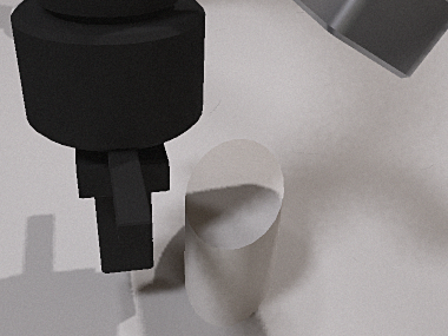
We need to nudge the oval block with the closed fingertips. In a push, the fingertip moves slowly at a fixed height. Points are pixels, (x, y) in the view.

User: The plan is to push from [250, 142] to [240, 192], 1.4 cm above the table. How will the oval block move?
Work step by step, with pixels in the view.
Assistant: In the view, it goes mostly down.
The center of mass is at [233, 224]. Projected to the push's height, it's at [232, 233].
The push's line passes through the center of mass.
Pushing down, through the center of mass, slides it with almost no turn.
Answer: It slides along with almost no turn.
